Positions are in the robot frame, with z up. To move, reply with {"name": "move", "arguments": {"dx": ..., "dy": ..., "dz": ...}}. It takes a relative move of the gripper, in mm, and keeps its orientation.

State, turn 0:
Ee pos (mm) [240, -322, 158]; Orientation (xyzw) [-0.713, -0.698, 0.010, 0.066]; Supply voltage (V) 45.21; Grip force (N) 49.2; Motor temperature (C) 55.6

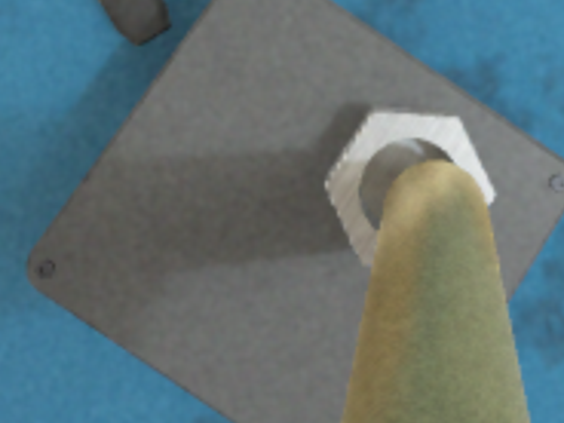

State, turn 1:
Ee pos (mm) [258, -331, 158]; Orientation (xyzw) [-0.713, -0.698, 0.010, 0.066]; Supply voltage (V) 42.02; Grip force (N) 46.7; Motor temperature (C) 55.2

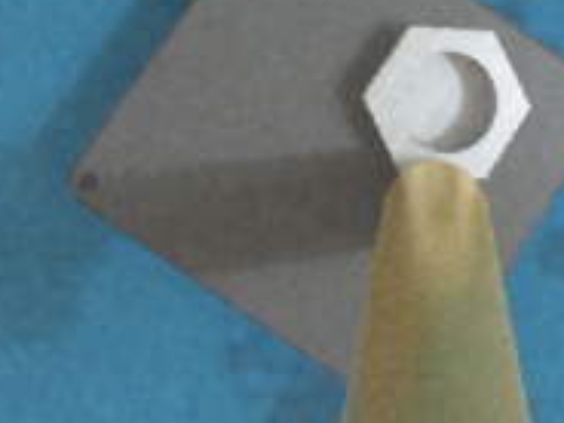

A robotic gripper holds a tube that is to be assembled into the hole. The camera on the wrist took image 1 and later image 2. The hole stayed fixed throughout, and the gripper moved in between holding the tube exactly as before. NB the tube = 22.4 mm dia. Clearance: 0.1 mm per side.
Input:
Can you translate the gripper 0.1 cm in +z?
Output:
{"name": "move", "arguments": {"dx": 0, "dy": 0, "dz": 1}}

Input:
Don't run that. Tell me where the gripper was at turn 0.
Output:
[240, -322, 158]

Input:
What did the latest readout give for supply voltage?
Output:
42.02 V
